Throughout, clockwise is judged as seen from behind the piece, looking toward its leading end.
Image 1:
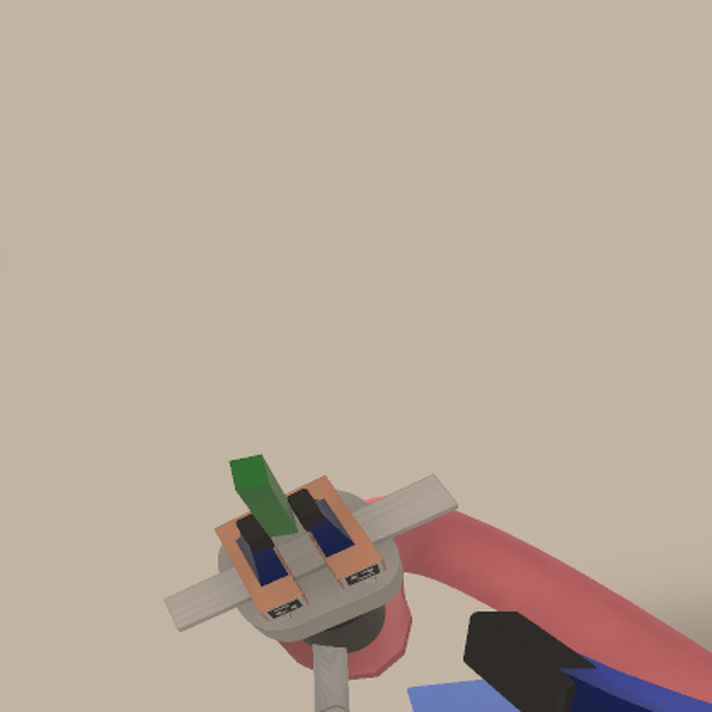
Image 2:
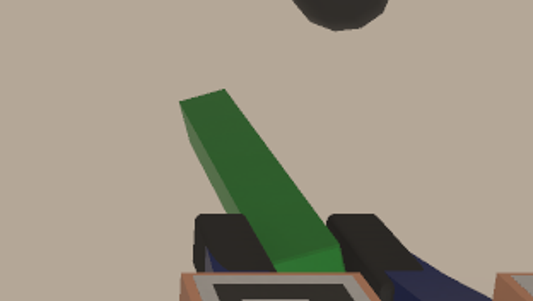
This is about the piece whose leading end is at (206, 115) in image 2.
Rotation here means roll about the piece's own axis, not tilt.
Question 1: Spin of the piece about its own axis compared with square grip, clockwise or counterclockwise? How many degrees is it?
Counterclockwise, 17°

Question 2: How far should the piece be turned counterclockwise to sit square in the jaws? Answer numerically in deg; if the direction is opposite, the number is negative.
-17
